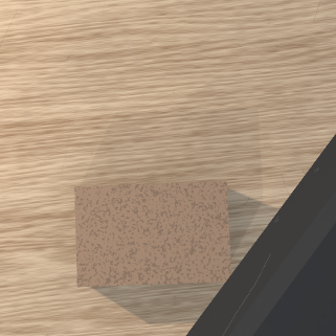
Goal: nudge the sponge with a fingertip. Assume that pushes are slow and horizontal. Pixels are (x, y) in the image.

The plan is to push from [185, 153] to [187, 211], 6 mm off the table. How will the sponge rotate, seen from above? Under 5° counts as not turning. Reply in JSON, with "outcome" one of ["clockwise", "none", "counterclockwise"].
{"outcome": "clockwise"}
